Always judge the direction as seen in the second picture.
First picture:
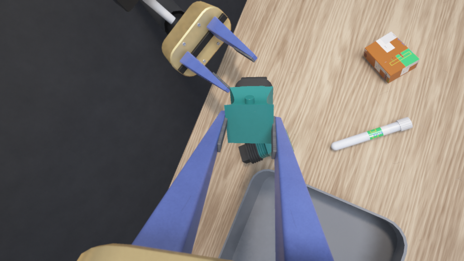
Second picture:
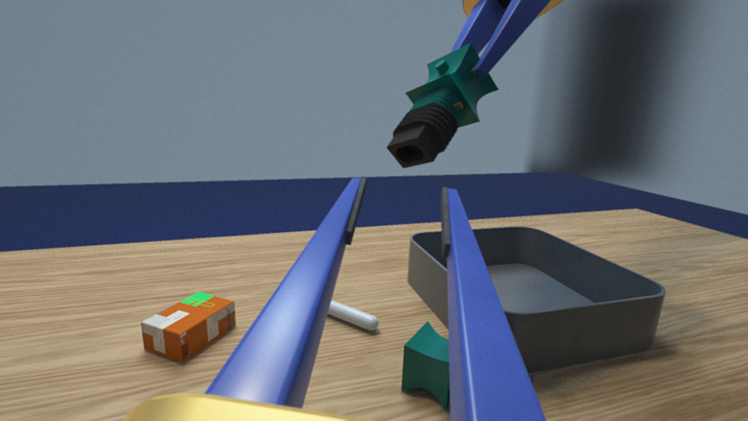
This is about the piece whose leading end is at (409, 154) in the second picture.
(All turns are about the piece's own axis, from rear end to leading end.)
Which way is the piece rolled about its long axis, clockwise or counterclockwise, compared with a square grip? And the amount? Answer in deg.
clockwise, 8°
